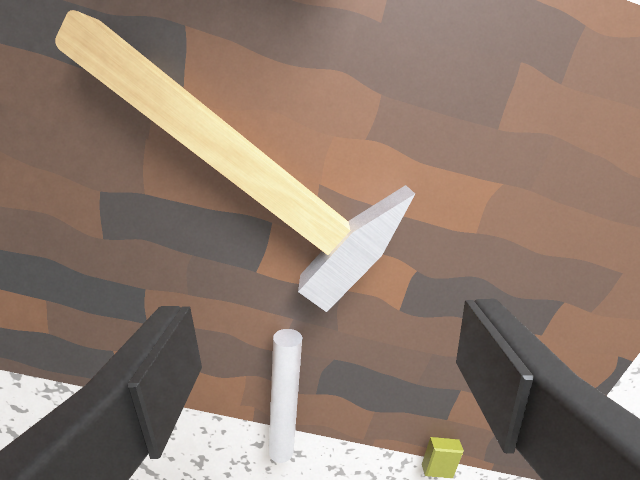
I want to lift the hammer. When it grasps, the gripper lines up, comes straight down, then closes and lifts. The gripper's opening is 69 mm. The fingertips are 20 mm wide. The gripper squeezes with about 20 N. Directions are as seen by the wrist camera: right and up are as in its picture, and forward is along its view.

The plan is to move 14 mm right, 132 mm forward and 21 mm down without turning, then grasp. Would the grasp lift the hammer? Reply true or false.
false

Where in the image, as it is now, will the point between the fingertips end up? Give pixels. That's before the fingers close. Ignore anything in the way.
(344, 310)

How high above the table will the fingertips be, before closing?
7 mm

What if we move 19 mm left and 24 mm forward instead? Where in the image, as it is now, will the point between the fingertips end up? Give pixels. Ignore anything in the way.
(269, 314)

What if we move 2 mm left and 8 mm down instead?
(320, 363)

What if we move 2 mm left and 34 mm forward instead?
(320, 309)

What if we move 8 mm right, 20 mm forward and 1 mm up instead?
(350, 315)
